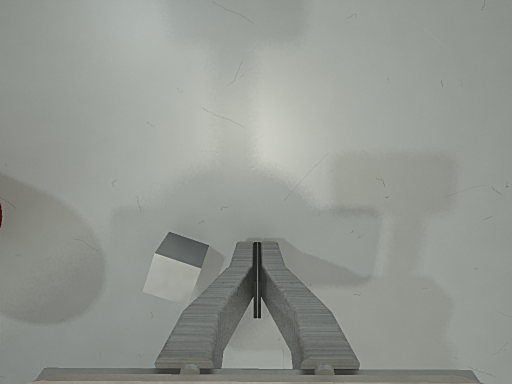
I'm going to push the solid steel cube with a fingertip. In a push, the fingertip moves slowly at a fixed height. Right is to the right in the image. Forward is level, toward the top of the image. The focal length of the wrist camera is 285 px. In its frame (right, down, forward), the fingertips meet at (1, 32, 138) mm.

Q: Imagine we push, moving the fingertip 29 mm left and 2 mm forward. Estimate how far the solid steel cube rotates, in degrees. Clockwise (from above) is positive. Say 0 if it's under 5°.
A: -19

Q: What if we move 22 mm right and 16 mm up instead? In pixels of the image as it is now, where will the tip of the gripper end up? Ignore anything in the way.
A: (308, 277)
